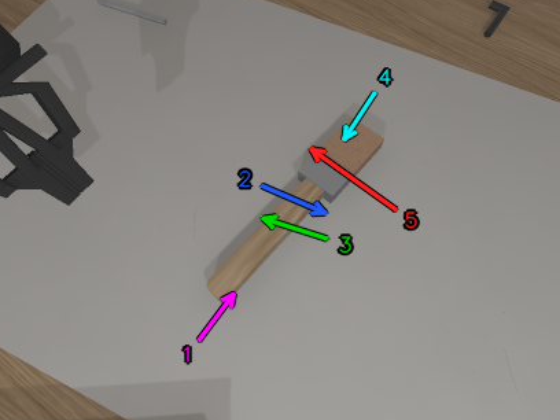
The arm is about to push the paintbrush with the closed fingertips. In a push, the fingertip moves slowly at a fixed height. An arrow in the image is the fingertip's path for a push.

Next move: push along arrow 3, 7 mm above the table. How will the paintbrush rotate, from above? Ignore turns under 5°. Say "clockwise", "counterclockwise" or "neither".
clockwise
